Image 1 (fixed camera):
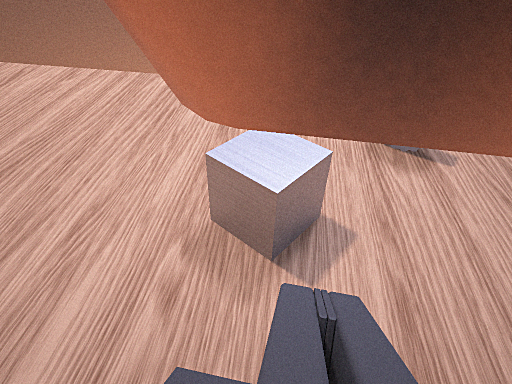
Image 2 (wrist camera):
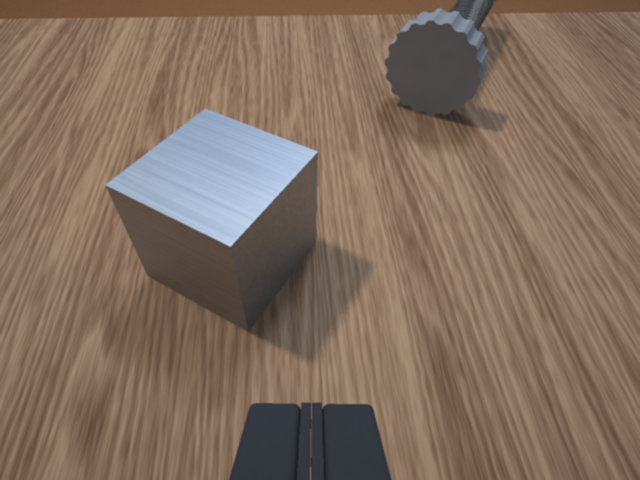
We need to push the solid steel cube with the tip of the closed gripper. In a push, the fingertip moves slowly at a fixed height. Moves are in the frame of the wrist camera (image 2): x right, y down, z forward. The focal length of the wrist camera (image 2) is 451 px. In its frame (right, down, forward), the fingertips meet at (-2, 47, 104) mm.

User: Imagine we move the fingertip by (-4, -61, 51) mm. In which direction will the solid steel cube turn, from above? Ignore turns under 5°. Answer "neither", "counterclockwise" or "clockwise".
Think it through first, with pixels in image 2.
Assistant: The push goes from (310, 443) to (303, 200).
In image 2, it goes mostly up.
The center of mass is at (226, 218). Projected to the push's height, it's at (224, 208).
The push's line passes right of the center of mass.
Pushing up, right of the center of mass, turns it counterclockwise.
Answer: counterclockwise
